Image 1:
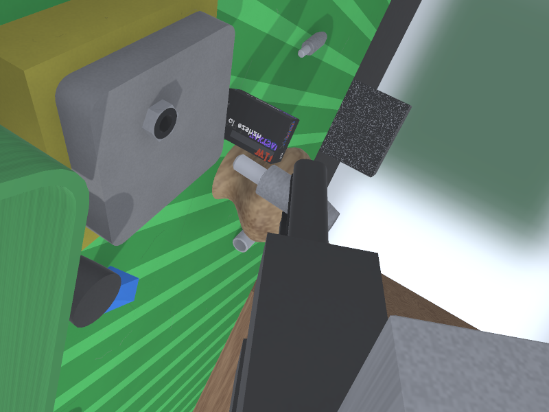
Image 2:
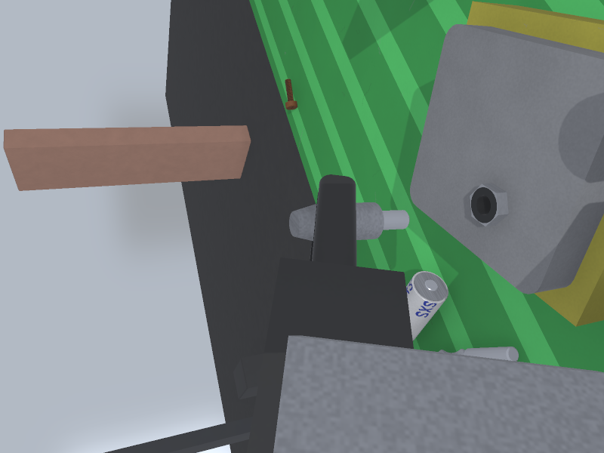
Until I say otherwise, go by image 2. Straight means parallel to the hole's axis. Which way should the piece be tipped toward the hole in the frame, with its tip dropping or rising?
rising
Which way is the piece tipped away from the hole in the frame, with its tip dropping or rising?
dropping
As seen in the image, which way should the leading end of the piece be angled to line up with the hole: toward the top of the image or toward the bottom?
top
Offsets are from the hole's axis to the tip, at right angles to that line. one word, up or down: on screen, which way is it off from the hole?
down
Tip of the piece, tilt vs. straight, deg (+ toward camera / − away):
-3°
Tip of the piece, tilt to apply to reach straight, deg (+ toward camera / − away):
3°
